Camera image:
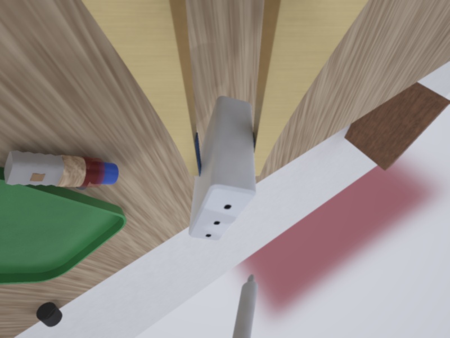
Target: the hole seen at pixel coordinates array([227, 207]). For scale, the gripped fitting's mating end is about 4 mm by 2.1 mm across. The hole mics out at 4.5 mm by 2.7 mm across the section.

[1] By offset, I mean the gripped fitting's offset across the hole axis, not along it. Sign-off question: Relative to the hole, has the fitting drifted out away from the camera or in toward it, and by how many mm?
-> Out away from the camera, 13 mm

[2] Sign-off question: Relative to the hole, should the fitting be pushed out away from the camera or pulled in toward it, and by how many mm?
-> In toward the camera, 13 mm

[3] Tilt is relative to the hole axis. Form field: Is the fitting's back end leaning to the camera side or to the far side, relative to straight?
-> The back end leans 23.1° to the camera side.

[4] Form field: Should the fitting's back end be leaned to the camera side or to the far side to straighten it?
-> The back end should be leaned 23.1° to the far side.

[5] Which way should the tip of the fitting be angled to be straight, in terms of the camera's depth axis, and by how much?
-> Toward the camera, 23.1°

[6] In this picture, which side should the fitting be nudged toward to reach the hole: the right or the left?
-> It should be nudged toward the left.

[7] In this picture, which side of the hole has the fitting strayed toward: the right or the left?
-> It has strayed toward the right.

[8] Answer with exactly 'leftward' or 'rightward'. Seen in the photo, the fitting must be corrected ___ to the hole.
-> leftward

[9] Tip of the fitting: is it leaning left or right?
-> Right.

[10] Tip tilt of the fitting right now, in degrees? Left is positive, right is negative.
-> -11.0°

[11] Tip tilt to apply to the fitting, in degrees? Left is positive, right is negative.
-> +11.0°
